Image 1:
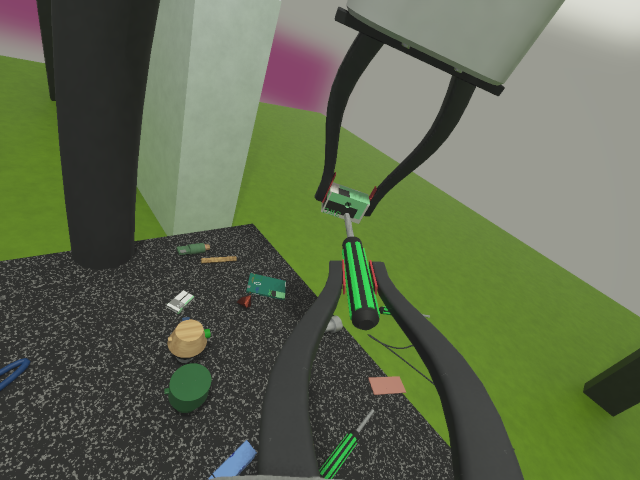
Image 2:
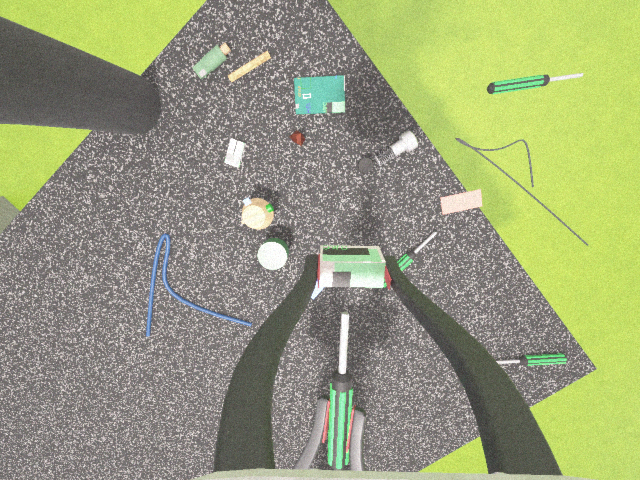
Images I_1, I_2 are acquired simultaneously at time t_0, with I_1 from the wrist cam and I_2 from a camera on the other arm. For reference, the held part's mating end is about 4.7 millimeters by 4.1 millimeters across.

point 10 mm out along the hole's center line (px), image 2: [351, 295]
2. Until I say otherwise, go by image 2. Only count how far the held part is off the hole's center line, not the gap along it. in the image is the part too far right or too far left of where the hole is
too far left
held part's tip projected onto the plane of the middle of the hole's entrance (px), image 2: [346, 283]
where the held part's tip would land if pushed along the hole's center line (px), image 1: [345, 200]
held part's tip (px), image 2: [345, 313]
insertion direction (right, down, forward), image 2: [0.00, -0.93, -0.37]
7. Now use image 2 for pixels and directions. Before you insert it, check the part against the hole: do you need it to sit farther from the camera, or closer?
Farther
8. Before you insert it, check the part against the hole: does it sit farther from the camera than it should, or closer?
Closer
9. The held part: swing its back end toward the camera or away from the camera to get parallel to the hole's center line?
away
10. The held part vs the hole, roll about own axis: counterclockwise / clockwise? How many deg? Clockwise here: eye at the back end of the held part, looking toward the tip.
Hard to tell from this view: probably between 9° clockwise and 39° counterclockwise. I'd look again from closer, or from another side.
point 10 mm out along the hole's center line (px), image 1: [348, 211]
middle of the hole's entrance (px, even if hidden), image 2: [351, 280]
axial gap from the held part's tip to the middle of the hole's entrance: 20.4 mm
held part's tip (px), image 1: [346, 215]
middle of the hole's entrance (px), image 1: [348, 204]
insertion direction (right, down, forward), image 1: [0.03, -0.65, 0.76]
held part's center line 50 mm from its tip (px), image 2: [341, 385]
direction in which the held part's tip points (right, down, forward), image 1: [0.00, -0.52, 0.85]
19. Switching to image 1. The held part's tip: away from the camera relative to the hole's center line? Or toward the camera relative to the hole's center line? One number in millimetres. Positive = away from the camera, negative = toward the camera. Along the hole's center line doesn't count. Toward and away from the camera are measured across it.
-4.2
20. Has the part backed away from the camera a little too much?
No
